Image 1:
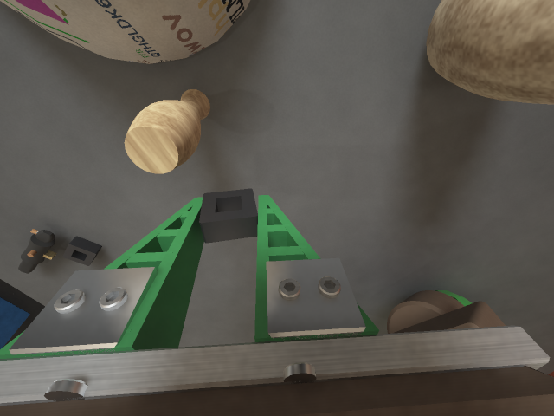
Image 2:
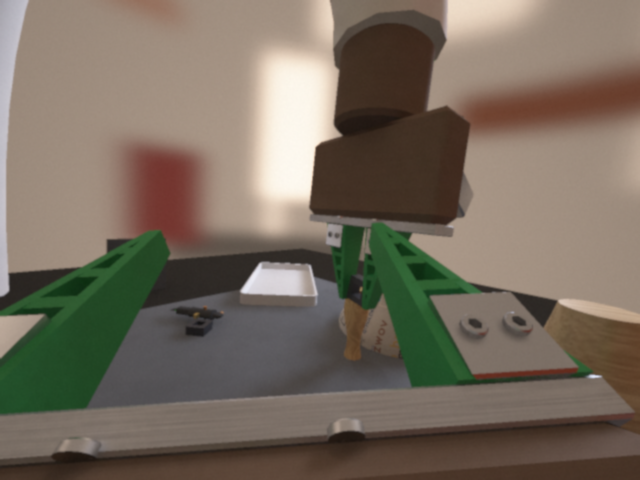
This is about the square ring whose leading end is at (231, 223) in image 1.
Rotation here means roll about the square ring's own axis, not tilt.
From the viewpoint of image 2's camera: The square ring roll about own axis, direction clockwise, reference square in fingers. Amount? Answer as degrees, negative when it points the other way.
8
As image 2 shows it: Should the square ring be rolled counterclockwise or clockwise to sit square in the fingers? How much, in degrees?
8° counterclockwise
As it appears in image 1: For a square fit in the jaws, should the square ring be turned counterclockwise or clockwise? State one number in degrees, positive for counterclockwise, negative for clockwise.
-8
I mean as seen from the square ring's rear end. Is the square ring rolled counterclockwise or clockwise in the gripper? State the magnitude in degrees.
8° counterclockwise
